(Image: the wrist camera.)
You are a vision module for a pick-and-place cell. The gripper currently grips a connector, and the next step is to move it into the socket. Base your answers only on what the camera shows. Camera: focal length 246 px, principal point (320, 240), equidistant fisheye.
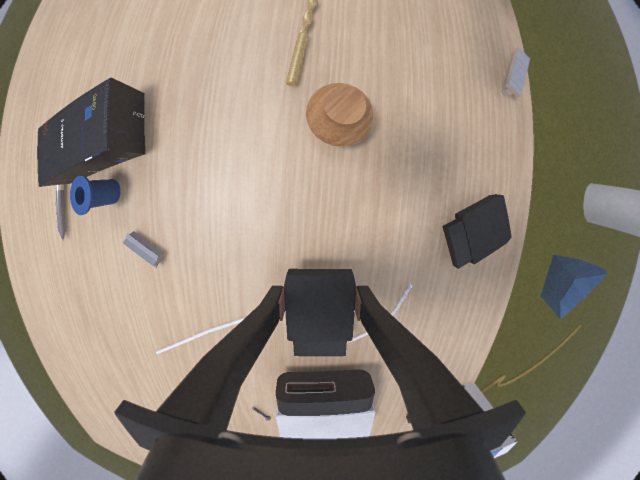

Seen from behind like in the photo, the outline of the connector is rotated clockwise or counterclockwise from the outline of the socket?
clockwise
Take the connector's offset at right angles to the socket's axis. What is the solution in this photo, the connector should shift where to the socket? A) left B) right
A
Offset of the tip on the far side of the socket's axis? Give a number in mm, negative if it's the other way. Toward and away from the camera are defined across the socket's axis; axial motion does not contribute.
+0.9
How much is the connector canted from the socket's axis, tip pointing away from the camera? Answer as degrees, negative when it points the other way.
0
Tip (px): (319, 352)
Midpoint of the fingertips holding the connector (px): (319, 295)
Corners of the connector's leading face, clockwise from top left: (294, 348), (344, 348), (345, 356), (293, 356)
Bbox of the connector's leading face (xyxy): [293, 348, 345, 356]
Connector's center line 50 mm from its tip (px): (320, 273)
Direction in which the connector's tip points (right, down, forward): [0.00, 0.97, 0.23]
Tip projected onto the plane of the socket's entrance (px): (319, 386)
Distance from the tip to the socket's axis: 6.1 mm
